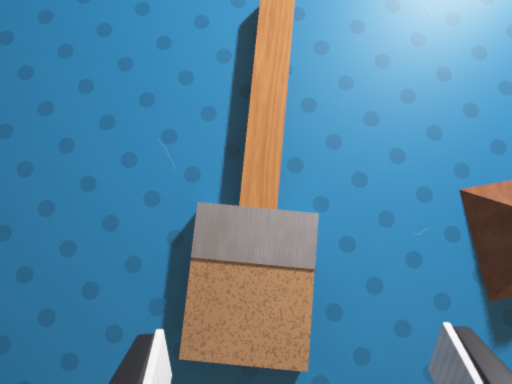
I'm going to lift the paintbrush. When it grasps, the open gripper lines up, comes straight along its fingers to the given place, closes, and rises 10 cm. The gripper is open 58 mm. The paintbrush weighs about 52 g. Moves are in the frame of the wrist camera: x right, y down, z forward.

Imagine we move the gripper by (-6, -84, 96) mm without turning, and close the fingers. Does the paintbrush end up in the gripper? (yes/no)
no

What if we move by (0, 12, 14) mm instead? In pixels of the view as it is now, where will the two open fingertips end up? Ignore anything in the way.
(180, 378) and (409, 372)

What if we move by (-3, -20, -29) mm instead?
(100, 296) and (505, 286)
